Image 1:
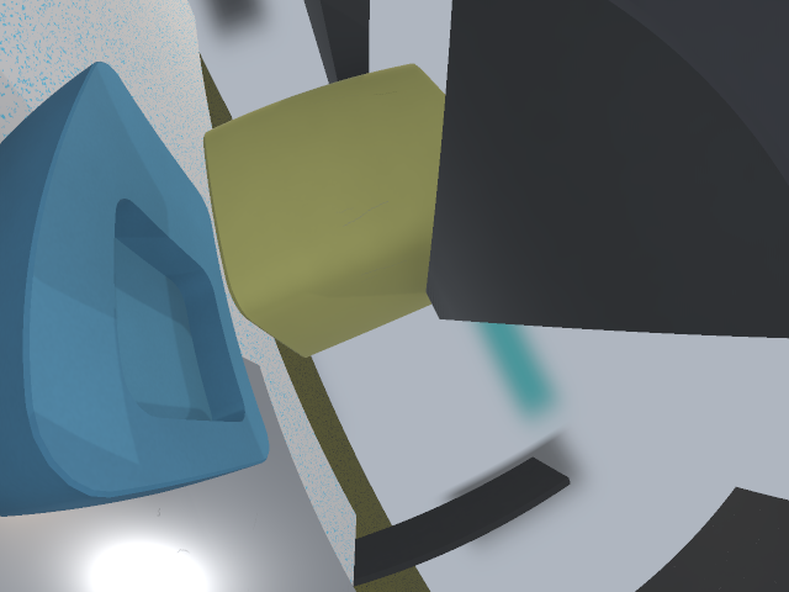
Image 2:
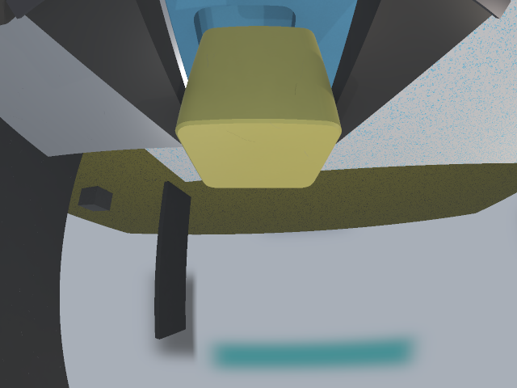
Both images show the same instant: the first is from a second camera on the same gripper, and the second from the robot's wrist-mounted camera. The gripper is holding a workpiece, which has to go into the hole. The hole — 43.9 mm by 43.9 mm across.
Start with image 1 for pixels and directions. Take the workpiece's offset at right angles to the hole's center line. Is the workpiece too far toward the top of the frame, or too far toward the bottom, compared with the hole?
Too far toward the top

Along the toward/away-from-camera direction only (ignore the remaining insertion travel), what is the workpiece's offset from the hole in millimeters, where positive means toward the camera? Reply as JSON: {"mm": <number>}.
{"mm": -1.7}
